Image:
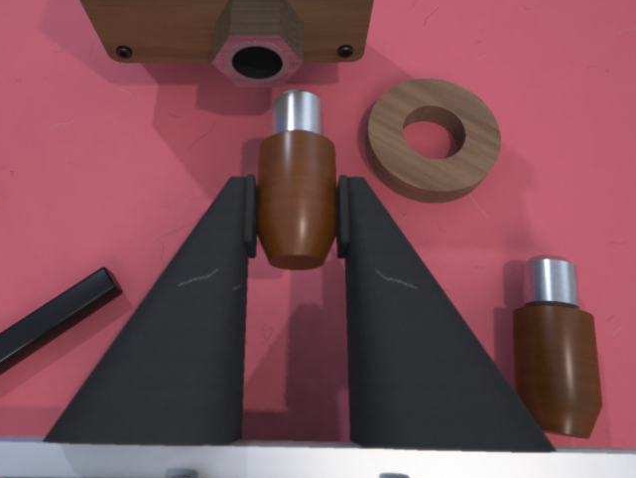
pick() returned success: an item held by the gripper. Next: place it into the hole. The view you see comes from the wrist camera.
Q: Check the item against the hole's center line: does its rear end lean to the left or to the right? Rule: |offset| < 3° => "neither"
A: neither
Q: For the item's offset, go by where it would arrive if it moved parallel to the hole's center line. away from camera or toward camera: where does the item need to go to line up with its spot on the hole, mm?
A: away from camera, 1.2 mm
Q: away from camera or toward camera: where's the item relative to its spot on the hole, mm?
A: toward camera, 1.2 mm
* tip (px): x=297, y=100
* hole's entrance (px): x=257, y=63
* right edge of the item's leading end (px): x=315, y=100
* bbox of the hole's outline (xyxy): [231, 46, 282, 78]
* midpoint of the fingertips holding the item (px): x=296, y=186
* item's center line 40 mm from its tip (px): x=296, y=260
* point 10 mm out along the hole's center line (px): x=255, y=95
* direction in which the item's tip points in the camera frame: [0.02, -0.90, 0.43]
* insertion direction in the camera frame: [0.02, -0.90, 0.43]
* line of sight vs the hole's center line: 51°
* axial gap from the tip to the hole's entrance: 11.7 mm
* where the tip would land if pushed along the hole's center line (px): x=297, y=61
